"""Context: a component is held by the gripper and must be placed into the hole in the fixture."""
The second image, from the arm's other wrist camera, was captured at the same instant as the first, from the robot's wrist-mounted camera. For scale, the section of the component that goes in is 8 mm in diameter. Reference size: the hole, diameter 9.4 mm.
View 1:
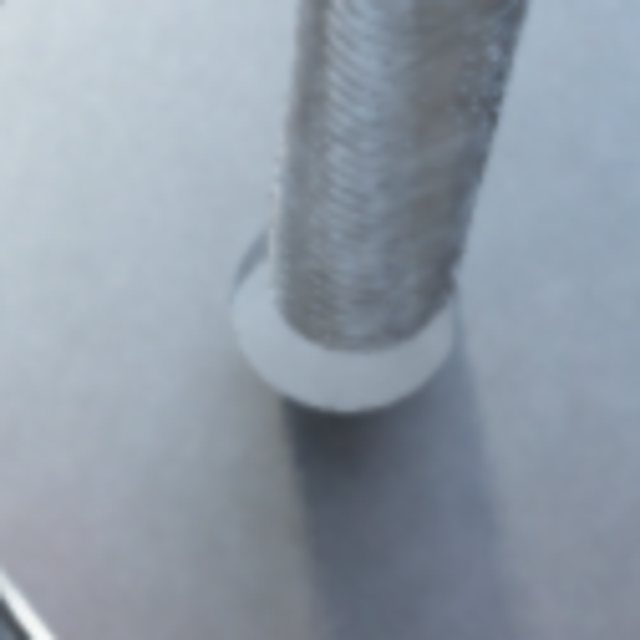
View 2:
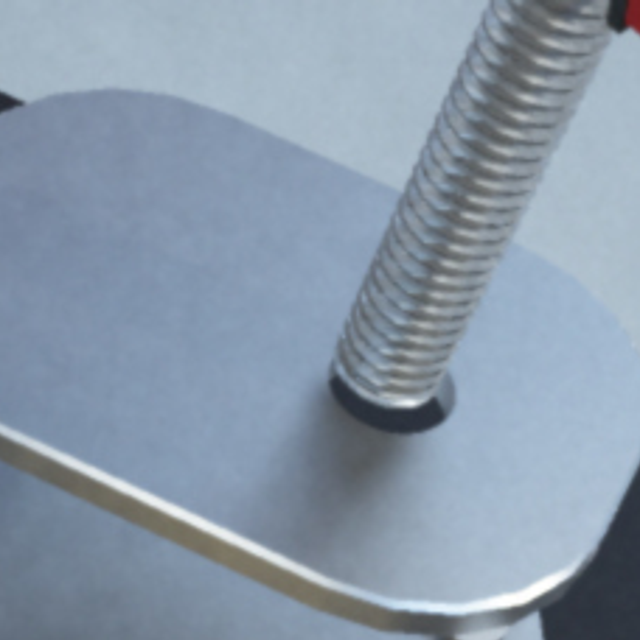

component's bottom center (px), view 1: (359, 264)
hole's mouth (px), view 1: (345, 304)
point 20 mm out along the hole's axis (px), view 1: (401, 45)
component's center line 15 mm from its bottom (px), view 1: (389, 119)
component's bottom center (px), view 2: (383, 371)
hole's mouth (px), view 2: (392, 385)
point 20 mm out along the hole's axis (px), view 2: (466, 166)
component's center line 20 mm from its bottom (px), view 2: (491, 143)
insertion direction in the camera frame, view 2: [-0.17, 0.54, 0.82]
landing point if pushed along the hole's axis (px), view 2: (378, 386)
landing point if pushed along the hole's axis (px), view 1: (355, 282)
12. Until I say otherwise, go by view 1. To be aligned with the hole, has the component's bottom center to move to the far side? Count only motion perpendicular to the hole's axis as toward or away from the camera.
no
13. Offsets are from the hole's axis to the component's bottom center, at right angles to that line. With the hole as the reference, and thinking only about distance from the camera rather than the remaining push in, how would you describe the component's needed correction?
Closer to the camera
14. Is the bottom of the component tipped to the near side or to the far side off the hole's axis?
far side
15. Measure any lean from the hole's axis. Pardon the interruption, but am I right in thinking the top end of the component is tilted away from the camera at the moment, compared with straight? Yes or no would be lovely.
No
